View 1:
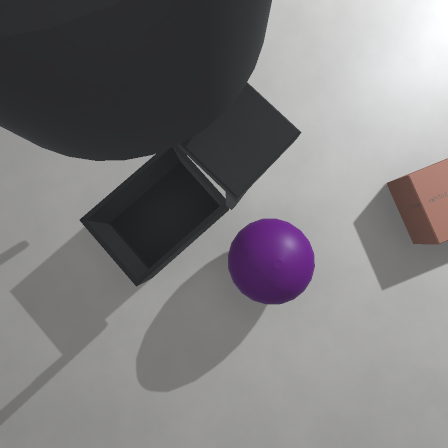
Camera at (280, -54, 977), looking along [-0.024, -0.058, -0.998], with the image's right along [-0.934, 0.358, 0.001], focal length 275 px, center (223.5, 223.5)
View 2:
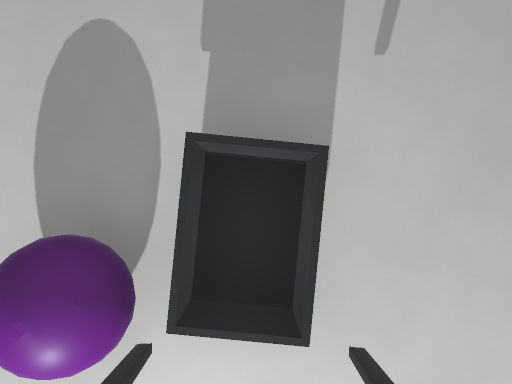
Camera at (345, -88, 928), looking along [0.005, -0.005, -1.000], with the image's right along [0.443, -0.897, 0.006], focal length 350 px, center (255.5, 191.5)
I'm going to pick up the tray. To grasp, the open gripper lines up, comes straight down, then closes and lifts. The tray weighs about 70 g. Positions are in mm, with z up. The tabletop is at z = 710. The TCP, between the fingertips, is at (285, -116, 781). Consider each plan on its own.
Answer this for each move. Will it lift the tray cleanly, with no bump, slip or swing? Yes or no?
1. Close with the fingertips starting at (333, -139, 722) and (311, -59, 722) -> Yes
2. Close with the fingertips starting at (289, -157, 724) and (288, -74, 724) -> No
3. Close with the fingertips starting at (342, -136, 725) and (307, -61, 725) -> Yes
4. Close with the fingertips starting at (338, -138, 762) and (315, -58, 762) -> No
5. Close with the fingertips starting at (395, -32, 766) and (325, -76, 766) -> No
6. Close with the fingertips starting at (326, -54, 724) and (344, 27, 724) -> No
